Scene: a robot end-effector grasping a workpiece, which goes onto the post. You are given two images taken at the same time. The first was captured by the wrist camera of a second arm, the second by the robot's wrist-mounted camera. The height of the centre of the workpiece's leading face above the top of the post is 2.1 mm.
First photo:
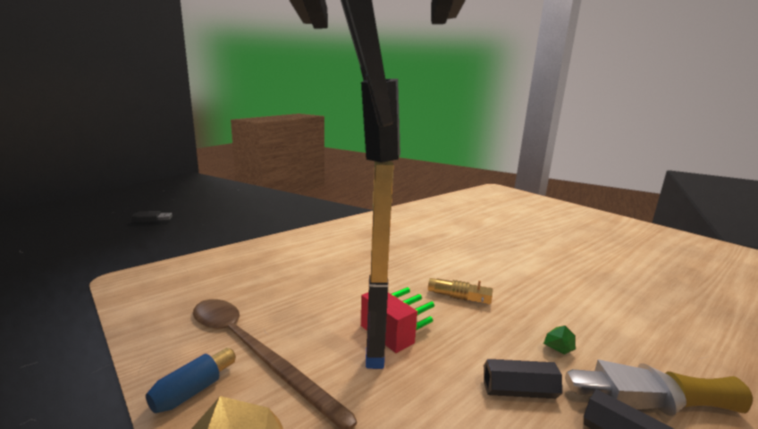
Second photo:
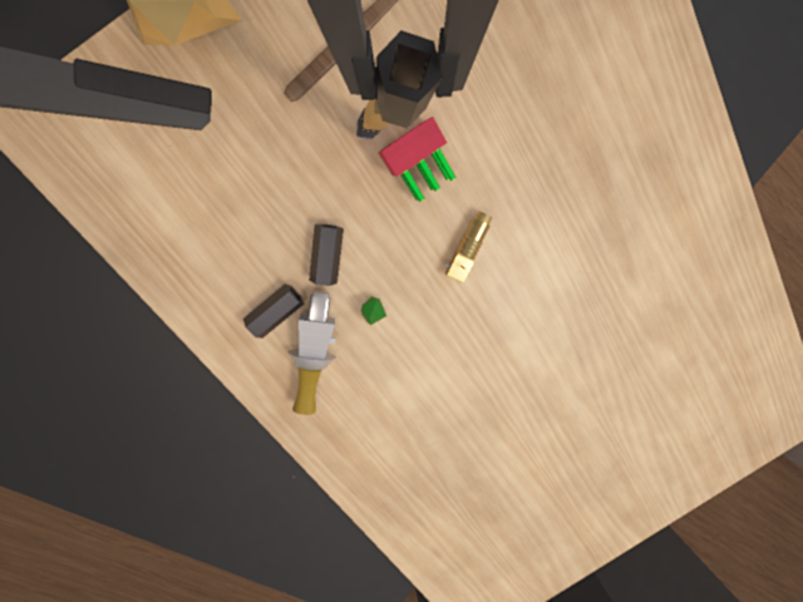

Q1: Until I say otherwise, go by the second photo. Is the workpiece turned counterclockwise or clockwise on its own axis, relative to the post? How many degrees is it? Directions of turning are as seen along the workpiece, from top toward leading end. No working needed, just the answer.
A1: clockwise, 10°
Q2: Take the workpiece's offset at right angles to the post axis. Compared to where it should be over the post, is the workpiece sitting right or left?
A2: right
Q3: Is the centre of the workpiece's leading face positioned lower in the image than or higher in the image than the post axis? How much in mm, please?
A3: lower, 0.3 mm
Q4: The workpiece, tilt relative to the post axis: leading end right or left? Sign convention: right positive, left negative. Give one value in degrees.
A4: 4
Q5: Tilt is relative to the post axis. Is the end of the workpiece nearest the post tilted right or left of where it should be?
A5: right
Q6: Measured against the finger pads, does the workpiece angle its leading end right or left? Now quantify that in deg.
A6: left, 5°
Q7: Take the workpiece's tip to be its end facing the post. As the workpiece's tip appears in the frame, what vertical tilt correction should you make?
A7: Tip tilted up
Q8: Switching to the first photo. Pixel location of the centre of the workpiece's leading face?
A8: (383, 157)
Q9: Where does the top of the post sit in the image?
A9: (383, 163)
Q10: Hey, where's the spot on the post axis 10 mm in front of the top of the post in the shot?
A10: (384, 143)
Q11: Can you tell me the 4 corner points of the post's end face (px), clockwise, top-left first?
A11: (374, 161), (392, 161), (393, 165), (374, 164)
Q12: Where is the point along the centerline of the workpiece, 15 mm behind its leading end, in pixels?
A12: (382, 128)
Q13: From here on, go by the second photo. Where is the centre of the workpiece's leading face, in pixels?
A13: (400, 101)
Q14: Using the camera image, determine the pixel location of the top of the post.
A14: (387, 101)
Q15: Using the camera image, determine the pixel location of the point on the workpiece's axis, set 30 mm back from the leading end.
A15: (407, 76)
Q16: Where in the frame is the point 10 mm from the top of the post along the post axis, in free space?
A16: (391, 97)
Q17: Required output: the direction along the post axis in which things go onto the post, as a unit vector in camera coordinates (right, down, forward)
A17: [-0.14, -0.29, 0.94]
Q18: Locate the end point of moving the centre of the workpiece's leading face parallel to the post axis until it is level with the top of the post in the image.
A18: (399, 102)
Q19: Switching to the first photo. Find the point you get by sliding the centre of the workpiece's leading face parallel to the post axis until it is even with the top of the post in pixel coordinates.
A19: (383, 161)
